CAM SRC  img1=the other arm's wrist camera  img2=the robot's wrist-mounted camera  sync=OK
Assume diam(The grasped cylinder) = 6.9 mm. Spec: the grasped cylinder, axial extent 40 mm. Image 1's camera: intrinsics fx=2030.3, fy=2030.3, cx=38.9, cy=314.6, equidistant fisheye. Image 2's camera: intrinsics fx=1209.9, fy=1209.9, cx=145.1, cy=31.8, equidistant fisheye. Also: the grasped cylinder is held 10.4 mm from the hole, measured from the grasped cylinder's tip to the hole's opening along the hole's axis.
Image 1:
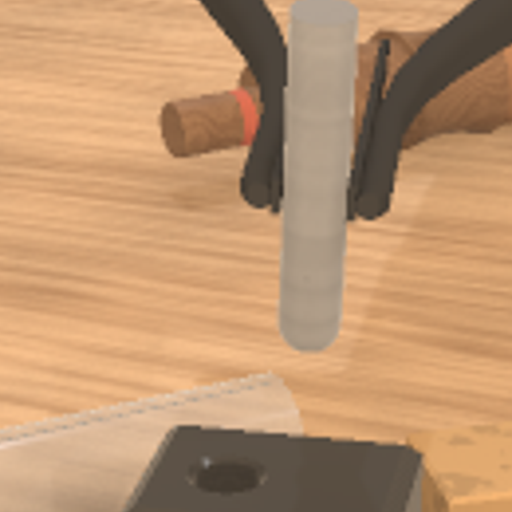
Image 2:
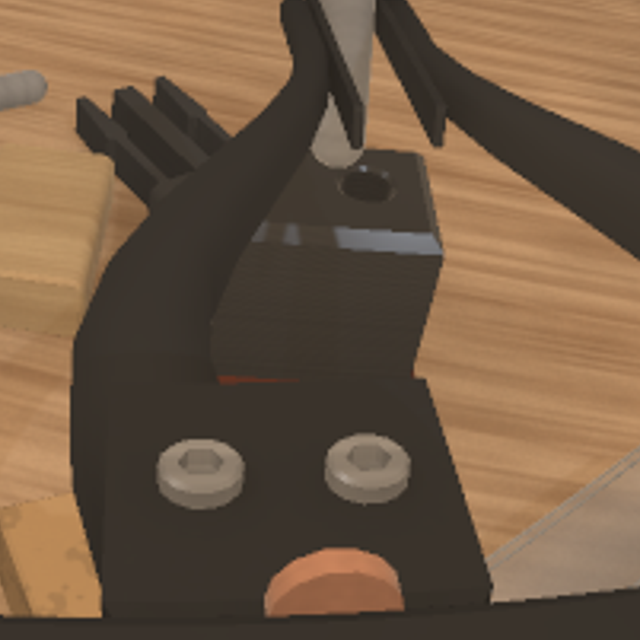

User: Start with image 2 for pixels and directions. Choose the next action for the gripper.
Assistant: Swing the grasped cylinder's top 6° right and 8° closer to the camera, pivoting on its lower end. Shift the grasped cylinder 4 mm right and 12 mm farther from the camera. Then push it straight in.
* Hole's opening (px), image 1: (227, 474)
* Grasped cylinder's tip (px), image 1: (308, 347)
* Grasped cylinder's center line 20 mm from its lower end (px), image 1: (316, 187)
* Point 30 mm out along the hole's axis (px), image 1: (222, 210)
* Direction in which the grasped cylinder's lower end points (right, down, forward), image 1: [0.03, 0.83, 0.55]
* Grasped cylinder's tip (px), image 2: (336, 164)
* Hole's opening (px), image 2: (366, 183)
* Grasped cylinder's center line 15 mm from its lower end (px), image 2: (343, 52)
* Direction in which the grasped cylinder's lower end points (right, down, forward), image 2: [0.00, 0.94, 0.34]
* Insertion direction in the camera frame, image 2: [-0.07, 0.87, 0.49]
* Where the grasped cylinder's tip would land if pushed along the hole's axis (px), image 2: (323, 229)
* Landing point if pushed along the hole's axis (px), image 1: (308, 433)
